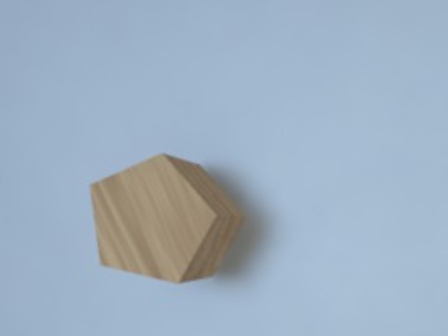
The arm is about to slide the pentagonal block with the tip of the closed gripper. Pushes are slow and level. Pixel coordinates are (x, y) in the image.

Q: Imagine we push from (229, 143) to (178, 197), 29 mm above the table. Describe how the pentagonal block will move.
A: It slides along with almost no turn.
